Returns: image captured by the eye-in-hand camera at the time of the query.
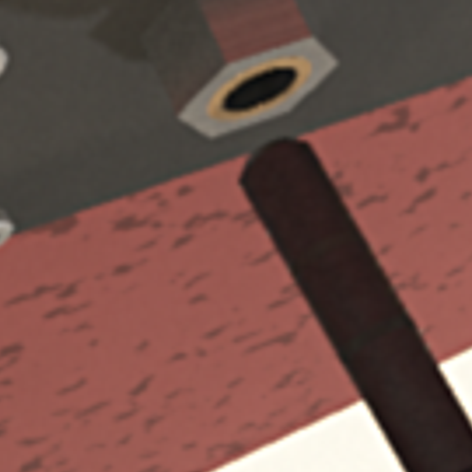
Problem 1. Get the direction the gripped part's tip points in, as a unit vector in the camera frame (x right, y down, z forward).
[-0.50, -0.86, 0.12]
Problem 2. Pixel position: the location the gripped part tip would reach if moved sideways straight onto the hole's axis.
x=294, y=159
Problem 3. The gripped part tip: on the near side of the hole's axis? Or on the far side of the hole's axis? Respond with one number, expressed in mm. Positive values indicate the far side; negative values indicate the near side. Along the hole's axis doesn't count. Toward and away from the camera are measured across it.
-3
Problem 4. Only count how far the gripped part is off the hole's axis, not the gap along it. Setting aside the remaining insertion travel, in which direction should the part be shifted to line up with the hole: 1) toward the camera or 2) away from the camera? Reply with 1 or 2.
2
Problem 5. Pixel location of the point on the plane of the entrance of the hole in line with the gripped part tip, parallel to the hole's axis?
x=233, y=82
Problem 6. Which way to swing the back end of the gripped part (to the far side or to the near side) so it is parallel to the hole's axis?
far side
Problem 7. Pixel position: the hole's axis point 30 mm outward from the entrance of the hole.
x=429, y=429
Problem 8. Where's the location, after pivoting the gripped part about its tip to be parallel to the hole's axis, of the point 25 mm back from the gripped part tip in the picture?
x=415, y=448
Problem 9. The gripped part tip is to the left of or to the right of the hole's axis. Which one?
left
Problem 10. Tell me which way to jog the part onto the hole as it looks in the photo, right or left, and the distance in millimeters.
Right, 2 millimeters
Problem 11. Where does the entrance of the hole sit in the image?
x=259, y=89
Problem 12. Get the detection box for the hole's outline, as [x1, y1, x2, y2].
[220, 65, 298, 112]
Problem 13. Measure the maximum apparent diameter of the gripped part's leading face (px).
58 px
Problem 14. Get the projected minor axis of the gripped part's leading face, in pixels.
24 px
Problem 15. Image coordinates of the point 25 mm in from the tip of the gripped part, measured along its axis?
x=431, y=435
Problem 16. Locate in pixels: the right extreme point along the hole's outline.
x=297, y=70
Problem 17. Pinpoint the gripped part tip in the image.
x=269, y=155
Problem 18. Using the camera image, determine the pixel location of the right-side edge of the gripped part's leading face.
x=295, y=140
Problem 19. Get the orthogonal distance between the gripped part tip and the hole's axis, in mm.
4 mm
